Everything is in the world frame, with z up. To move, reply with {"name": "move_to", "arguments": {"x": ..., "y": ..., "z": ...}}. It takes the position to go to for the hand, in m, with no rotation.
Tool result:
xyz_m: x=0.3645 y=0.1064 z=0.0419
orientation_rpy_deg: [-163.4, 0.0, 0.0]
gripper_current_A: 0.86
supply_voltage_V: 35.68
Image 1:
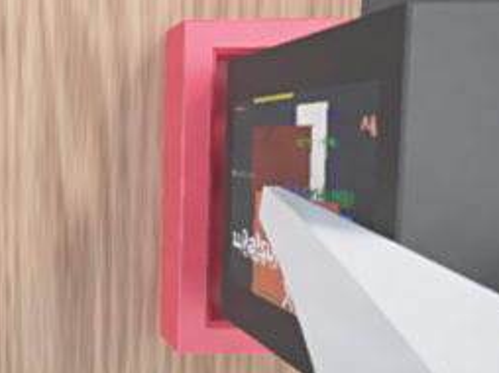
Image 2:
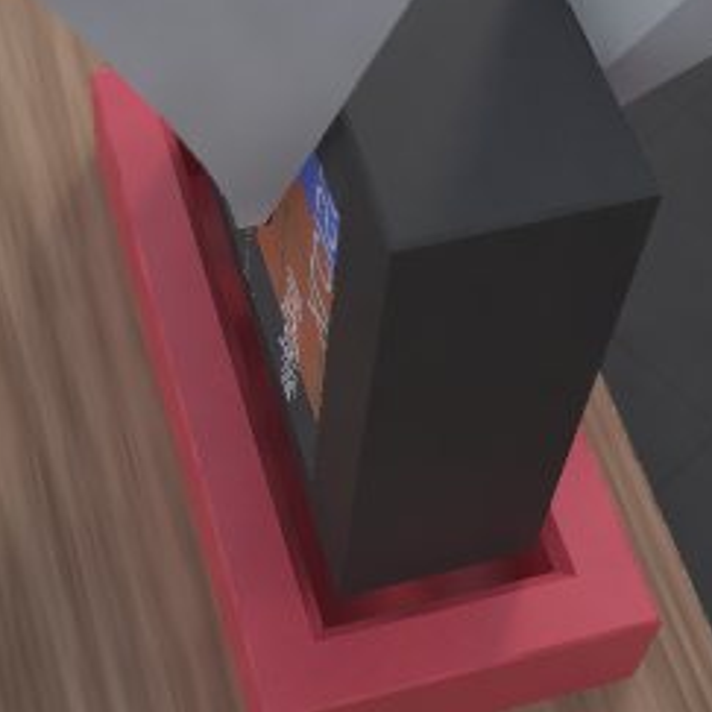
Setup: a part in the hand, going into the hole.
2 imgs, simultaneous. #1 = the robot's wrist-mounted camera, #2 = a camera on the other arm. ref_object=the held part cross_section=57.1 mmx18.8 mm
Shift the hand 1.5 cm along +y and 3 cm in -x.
{"name": "move_to", "arguments": {"x": 0.3345, "y": 0.1214, "z": 0.0419}}
